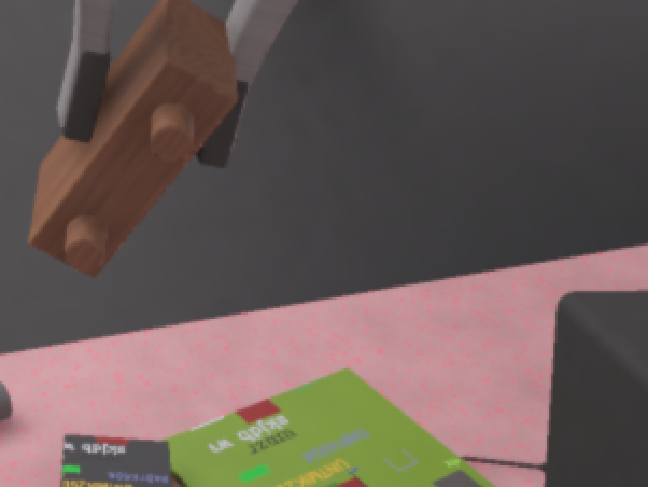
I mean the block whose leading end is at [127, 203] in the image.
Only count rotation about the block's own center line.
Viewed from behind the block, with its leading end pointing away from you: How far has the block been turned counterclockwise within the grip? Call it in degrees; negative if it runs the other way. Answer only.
18

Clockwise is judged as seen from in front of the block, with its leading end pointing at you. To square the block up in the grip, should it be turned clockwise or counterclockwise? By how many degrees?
18° counterclockwise

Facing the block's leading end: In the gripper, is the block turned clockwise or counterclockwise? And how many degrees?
18° clockwise

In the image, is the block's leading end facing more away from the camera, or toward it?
Toward
